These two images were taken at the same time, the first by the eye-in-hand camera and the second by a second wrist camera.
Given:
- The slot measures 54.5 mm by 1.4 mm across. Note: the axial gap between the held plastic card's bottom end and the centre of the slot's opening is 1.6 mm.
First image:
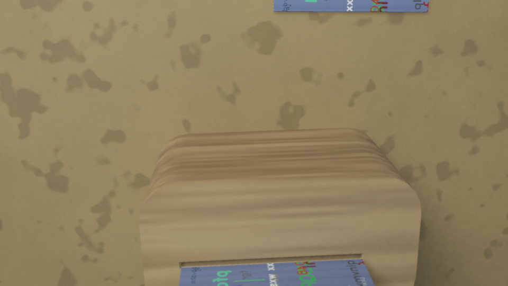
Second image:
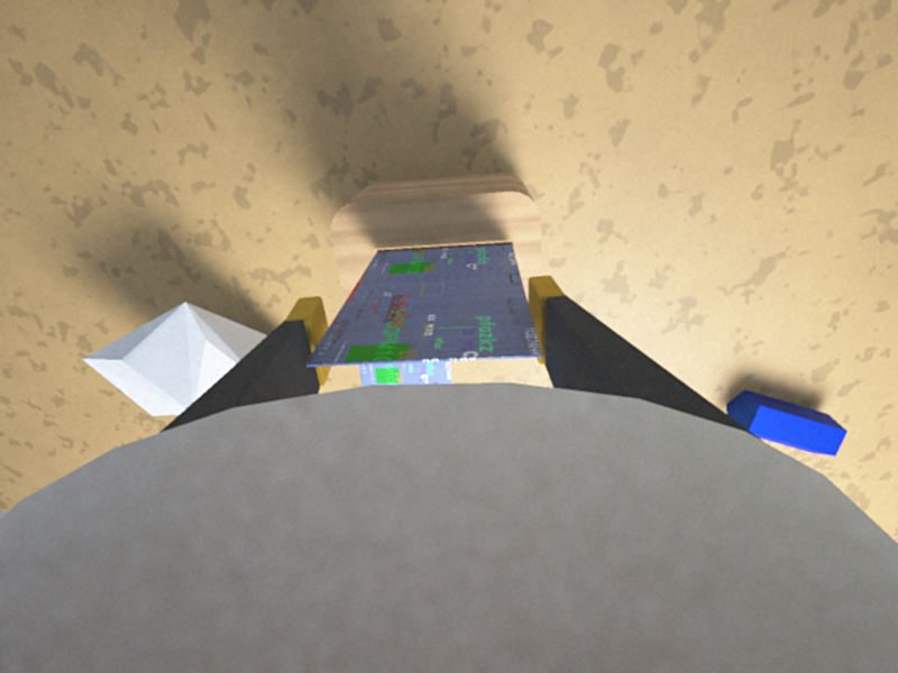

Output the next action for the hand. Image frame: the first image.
It's lined up and straight, so slide it straight in.
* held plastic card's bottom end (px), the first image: (272, 264)
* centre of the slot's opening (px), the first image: (272, 261)
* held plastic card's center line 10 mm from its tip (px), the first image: (275, 283)
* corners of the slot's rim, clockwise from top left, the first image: (184, 263), (359, 255), (359, 259), (184, 267)
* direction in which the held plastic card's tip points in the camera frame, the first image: [-0.06, -0.32, 0.95]
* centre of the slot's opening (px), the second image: (443, 247)
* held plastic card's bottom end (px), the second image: (443, 249)
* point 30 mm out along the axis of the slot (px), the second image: (438, 273)
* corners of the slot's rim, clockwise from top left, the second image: (378, 250), (509, 242), (509, 245), (378, 253)
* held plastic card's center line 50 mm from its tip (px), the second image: (433, 298)
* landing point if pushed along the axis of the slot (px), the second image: (444, 248)
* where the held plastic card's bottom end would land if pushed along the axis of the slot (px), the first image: (271, 261)
